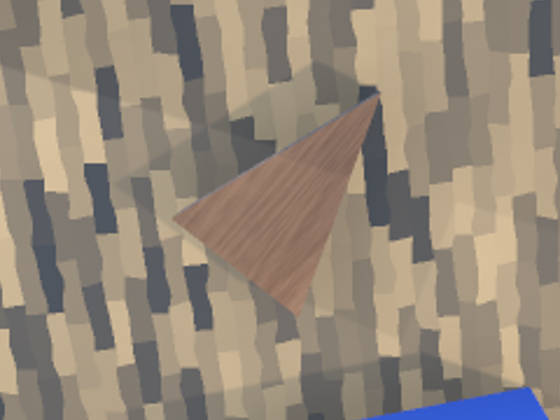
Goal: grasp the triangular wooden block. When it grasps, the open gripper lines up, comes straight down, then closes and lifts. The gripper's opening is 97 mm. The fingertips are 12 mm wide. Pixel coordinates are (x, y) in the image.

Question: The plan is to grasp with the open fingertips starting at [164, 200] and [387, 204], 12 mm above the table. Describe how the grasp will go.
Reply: It's held firmly, and lifts cleanly.
